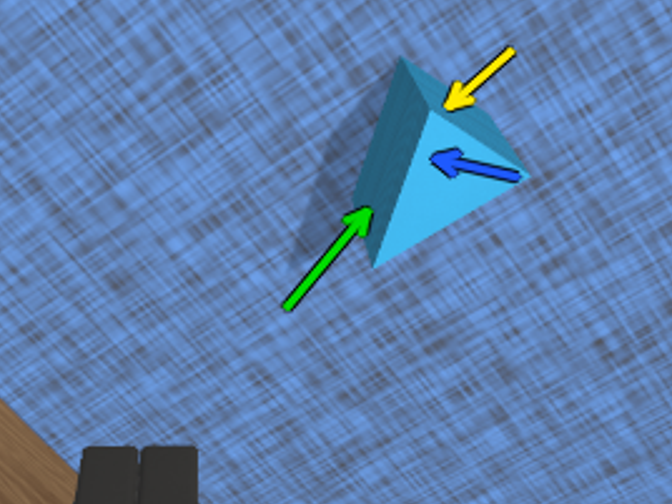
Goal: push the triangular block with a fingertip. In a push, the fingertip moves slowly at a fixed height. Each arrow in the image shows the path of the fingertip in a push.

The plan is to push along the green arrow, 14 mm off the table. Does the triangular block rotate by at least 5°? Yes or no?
No
